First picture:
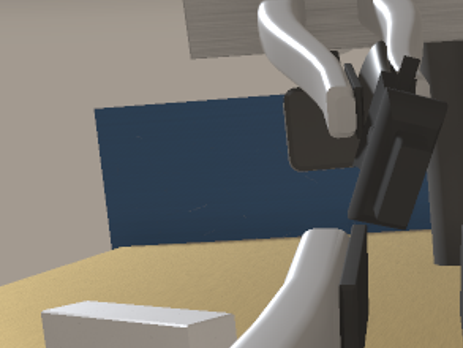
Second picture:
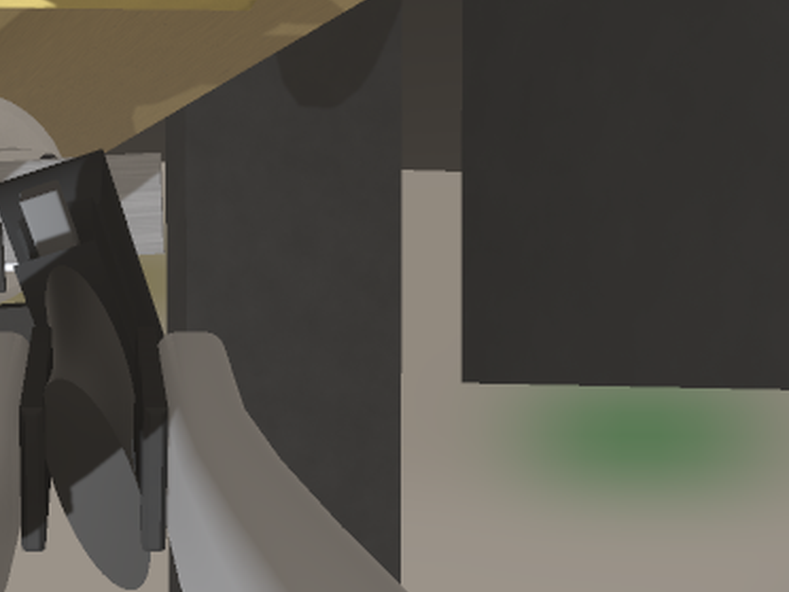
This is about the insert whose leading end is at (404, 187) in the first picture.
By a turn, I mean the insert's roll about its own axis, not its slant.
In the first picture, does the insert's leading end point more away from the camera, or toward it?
Toward
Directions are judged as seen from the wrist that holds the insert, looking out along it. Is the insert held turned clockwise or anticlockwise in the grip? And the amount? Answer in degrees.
18.2° anticlockwise
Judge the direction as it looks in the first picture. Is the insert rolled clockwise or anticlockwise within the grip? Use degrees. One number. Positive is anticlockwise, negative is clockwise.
-18.2
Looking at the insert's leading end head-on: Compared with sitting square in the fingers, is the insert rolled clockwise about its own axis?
Yes
